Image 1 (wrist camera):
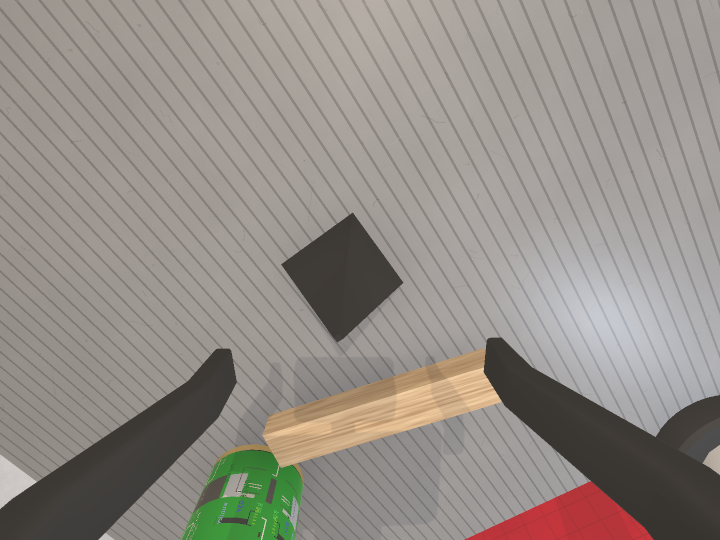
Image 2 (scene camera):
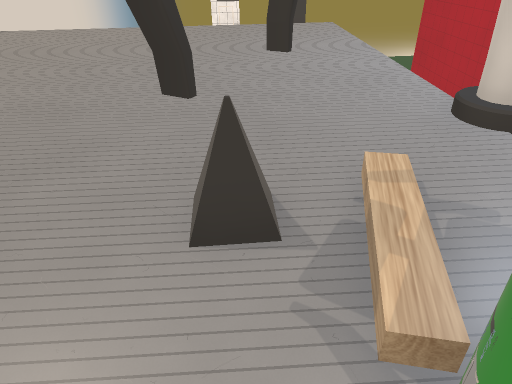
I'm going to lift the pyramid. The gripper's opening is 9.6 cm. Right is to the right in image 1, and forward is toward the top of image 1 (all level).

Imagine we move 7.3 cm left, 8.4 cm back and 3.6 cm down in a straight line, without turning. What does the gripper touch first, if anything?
Nothing
